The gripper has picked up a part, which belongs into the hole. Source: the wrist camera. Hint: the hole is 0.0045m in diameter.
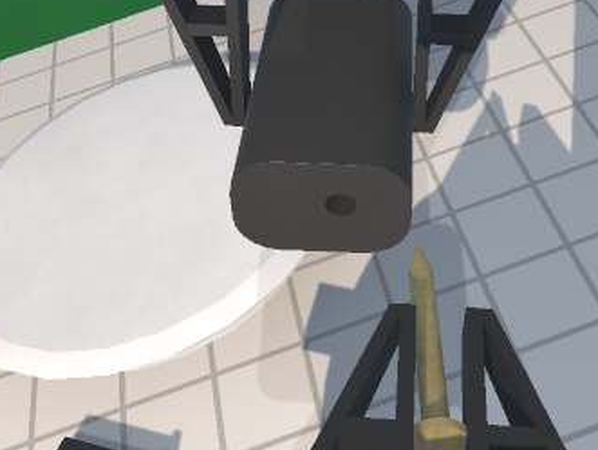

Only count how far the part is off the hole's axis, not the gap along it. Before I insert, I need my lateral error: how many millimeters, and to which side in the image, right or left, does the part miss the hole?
10.6 mm, right

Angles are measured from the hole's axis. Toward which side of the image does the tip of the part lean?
Left

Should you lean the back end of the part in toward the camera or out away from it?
away
